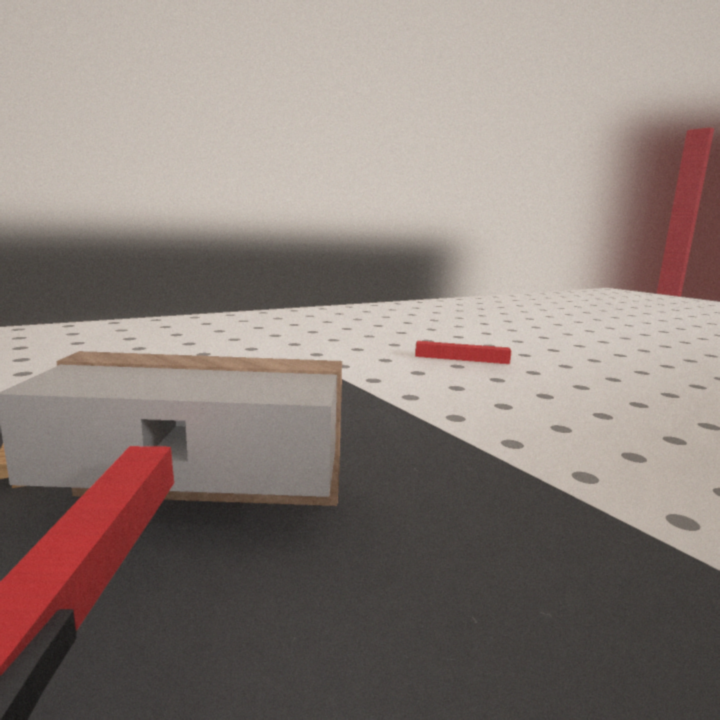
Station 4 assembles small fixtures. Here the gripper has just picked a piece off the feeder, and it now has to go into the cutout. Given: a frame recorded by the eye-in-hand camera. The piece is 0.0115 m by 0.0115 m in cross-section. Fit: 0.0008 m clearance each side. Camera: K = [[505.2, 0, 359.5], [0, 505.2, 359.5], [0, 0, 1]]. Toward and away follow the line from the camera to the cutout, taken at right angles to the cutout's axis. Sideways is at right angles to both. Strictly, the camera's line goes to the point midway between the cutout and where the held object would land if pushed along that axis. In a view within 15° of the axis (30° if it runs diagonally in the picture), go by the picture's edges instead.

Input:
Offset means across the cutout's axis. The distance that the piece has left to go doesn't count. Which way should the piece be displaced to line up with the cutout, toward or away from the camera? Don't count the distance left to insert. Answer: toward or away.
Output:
toward

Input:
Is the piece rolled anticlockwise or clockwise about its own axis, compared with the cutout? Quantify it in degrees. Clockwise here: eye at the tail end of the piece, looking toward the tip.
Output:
1° anticlockwise

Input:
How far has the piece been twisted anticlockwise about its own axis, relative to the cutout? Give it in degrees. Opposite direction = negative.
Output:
1

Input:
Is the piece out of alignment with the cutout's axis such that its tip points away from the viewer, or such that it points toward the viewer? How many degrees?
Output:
1° toward

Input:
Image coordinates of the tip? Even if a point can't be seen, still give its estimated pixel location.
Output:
(153, 463)

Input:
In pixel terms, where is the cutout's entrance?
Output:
(164, 440)

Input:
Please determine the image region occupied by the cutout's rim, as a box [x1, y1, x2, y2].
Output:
[140, 419, 187, 461]

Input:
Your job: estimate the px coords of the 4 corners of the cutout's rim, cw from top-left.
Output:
(140, 419), (185, 420), (187, 461), (144, 459)

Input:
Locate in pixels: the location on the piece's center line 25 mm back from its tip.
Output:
(112, 515)

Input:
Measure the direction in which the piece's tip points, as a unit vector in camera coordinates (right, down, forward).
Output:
[0.00, -0.29, 0.96]

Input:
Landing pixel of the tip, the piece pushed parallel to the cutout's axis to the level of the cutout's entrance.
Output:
(163, 451)

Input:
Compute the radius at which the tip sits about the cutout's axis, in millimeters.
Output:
3.7

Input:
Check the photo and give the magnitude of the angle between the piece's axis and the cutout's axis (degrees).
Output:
2
